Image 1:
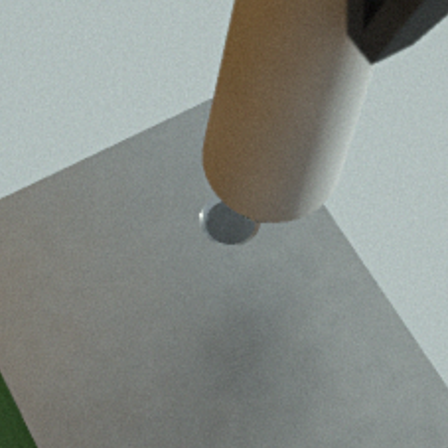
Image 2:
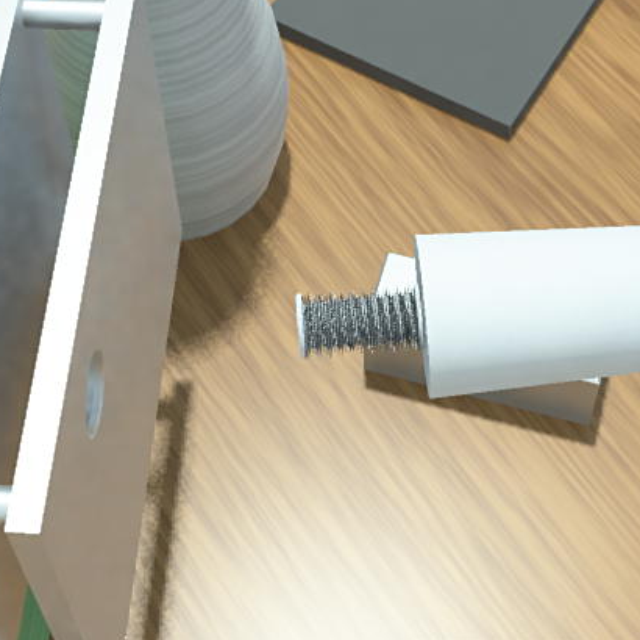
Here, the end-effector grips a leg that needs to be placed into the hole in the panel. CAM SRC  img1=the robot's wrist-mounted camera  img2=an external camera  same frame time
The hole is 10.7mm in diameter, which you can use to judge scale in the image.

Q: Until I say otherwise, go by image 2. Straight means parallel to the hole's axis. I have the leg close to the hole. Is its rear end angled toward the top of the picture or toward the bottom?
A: Top

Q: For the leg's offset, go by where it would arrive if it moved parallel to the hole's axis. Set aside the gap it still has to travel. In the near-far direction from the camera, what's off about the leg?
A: It's too far from the camera.

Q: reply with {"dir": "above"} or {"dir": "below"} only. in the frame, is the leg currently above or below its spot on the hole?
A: {"dir": "above"}
